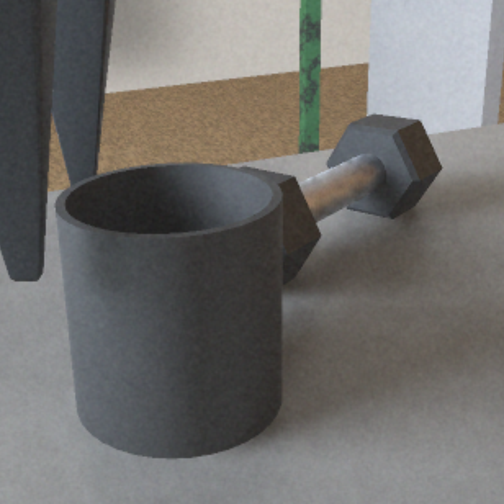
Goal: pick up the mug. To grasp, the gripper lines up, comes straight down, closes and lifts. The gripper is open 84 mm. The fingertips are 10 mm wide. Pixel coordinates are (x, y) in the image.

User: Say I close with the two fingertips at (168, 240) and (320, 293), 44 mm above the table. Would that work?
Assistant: Yes
